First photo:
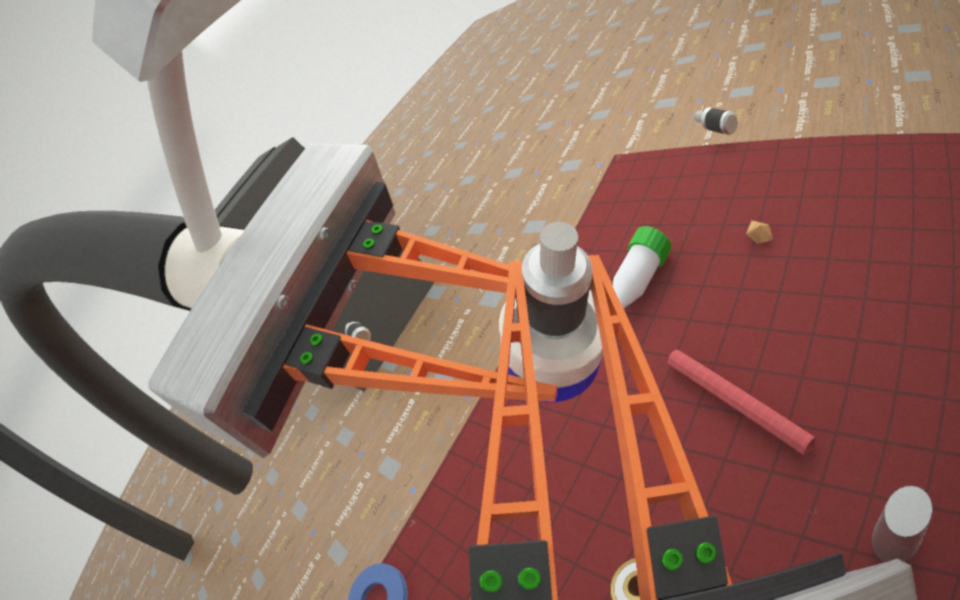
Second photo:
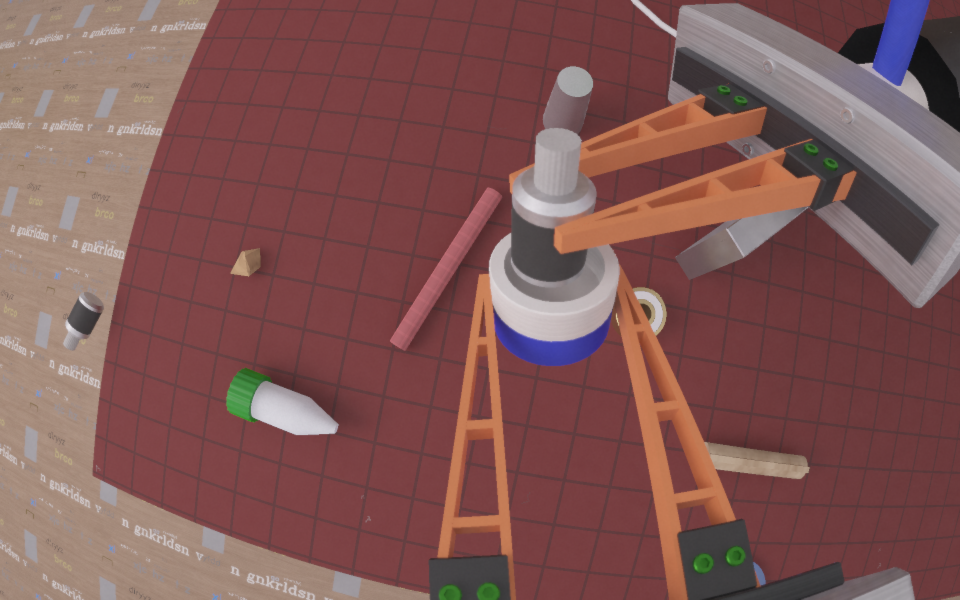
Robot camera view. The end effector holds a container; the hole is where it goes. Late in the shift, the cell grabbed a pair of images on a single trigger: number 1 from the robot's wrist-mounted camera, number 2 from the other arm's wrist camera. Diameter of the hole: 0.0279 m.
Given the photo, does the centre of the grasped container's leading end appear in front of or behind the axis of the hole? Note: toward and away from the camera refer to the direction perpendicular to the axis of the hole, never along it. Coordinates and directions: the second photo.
In front
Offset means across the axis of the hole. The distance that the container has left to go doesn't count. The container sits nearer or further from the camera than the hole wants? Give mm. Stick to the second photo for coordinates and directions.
Nearer, 1.1 mm.
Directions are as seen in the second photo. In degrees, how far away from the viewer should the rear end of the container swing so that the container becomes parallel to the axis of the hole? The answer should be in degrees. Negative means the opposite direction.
1
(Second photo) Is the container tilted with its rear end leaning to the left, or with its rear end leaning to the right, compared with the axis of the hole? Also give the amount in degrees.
3 degrees right
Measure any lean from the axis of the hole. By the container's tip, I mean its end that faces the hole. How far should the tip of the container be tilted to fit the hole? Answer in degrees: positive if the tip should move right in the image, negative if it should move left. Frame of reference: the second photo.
+3°
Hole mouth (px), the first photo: (555, 321)
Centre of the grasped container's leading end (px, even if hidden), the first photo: (554, 315)
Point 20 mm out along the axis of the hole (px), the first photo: (559, 284)
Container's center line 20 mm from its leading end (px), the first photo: (556, 279)
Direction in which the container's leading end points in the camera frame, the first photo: [0.09, 0.55, 0.83]
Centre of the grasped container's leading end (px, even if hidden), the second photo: (547, 264)
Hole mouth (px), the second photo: (554, 263)
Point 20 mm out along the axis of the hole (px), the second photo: (557, 206)
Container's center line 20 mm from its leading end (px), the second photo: (552, 208)
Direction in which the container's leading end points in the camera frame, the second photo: [0.03, 0.65, 0.76]
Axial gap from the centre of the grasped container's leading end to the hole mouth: 0.5 mm
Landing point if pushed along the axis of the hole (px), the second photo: (547, 266)
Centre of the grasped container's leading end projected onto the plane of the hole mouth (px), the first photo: (554, 316)
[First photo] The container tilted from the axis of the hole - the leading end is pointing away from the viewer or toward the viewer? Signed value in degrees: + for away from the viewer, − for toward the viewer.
2
